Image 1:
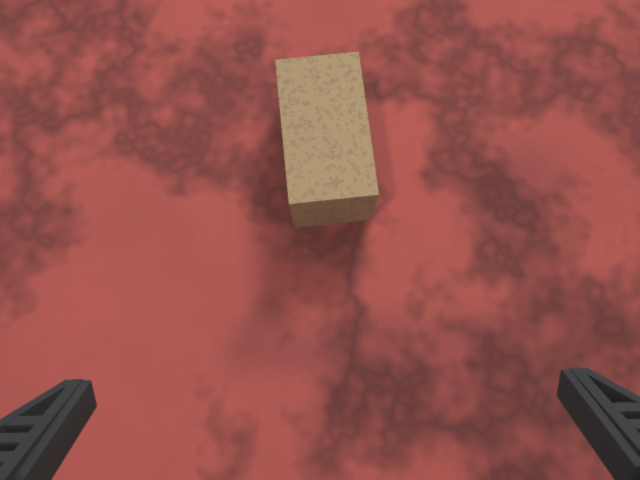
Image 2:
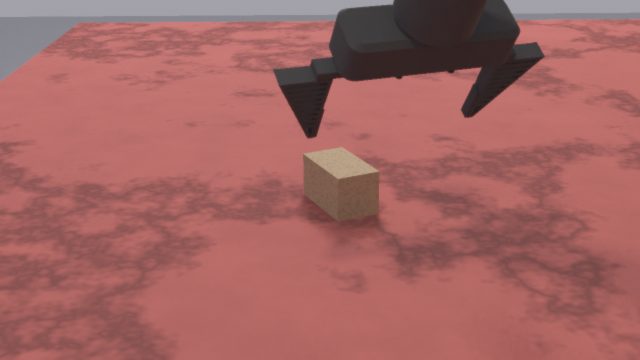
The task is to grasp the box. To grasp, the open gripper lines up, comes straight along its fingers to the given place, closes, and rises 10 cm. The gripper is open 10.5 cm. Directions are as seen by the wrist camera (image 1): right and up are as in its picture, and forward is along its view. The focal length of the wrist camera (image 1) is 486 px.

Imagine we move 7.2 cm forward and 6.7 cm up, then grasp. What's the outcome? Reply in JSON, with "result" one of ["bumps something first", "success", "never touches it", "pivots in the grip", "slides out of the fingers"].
{"result": "never touches it"}

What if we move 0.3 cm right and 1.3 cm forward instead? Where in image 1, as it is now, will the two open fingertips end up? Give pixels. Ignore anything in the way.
(129, 374) and (542, 365)

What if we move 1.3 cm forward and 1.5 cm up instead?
(118, 317) and (533, 308)
